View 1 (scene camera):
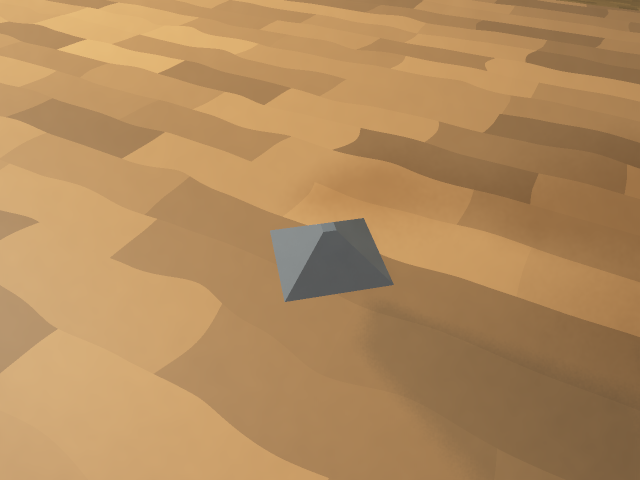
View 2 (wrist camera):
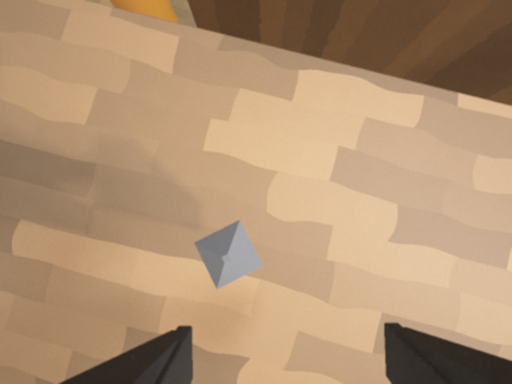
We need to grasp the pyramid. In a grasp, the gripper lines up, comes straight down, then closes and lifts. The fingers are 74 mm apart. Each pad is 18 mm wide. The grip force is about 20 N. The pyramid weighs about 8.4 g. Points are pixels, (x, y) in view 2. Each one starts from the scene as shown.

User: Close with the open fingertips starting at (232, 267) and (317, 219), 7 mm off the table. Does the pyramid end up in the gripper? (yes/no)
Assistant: no

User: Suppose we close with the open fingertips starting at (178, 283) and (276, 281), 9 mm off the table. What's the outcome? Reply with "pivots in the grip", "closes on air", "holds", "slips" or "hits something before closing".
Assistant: slips
